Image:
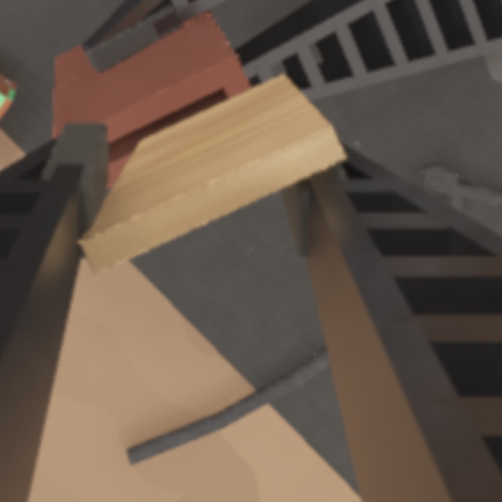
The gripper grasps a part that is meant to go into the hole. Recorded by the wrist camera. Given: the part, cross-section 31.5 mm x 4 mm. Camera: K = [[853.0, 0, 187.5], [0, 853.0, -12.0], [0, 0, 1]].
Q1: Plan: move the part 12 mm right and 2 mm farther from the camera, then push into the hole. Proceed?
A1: No. That move goes the wrong way. Tilt the part's tail end 5° right and 18° farther from the camera, pivoting on its leading end. Shift the part 12 mm left and 2 mm farther from the camera. Then push it straight in.
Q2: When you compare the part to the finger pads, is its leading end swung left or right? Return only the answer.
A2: Right
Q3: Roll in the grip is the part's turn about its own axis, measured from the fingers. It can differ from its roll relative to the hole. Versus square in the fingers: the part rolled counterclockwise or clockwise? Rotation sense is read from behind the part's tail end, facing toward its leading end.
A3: Counterclockwise
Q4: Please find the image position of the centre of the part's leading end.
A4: (216,116)
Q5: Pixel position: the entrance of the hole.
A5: (158,129)
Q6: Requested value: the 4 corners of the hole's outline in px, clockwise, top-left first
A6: (84,154), (223,86), (232,104), (94,171)
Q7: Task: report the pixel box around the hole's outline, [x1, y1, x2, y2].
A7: [84, 86, 232, 171]
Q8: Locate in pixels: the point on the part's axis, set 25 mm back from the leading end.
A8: (215,135)
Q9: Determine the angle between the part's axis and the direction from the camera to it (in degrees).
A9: 7
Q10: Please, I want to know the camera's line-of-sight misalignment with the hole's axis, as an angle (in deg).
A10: 25
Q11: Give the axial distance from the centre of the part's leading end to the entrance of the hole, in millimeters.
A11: 7
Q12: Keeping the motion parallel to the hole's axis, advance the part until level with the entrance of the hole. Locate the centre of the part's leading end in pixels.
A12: (210,103)
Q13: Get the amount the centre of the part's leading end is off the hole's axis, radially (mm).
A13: 12
